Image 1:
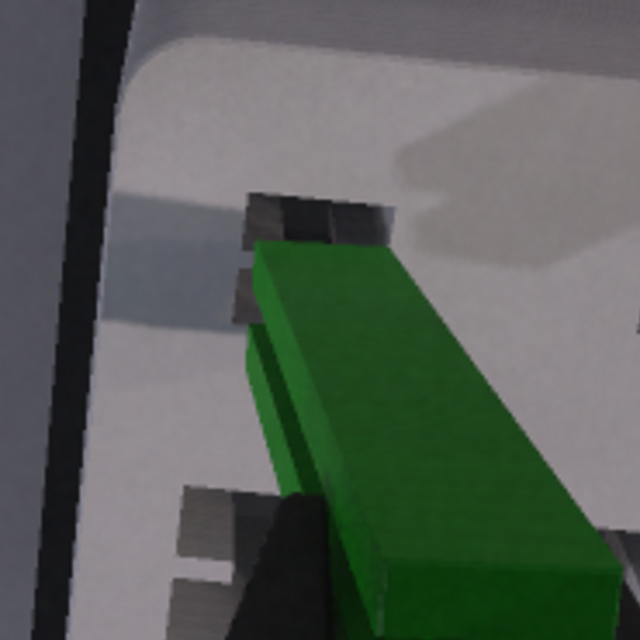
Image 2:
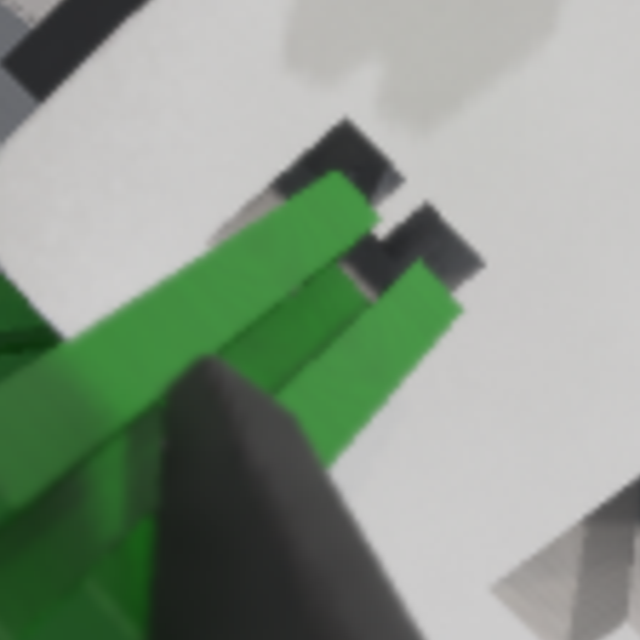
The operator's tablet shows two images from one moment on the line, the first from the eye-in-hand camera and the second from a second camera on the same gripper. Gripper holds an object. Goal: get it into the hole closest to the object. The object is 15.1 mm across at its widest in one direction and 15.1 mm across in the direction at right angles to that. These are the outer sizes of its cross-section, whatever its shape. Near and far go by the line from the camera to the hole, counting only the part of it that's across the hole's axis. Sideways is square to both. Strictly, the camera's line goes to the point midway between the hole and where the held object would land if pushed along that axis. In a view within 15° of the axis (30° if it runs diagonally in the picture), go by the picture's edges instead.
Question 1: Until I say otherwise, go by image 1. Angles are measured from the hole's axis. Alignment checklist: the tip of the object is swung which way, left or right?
left
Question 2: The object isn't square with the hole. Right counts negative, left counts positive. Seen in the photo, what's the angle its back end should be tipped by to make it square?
5.6°
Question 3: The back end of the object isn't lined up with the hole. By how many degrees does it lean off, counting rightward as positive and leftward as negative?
+5.6°
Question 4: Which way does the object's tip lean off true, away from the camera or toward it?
Away
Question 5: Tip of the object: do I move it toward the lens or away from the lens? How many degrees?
Toward the lens, 7.9°
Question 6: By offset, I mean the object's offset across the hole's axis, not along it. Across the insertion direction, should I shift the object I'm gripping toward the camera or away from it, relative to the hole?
I should shift it toward the camera.
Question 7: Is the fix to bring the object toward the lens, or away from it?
Toward the lens, 1.1 mm.
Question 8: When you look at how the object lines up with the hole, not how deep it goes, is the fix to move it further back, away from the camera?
No
